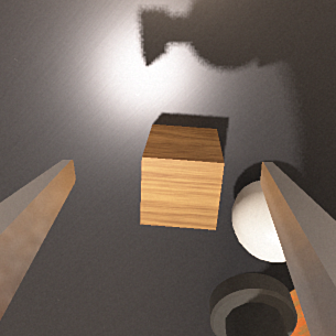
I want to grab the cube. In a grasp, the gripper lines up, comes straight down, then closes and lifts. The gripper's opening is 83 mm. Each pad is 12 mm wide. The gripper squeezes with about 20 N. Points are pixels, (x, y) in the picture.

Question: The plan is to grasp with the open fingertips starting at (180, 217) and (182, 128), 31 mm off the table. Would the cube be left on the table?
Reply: No.
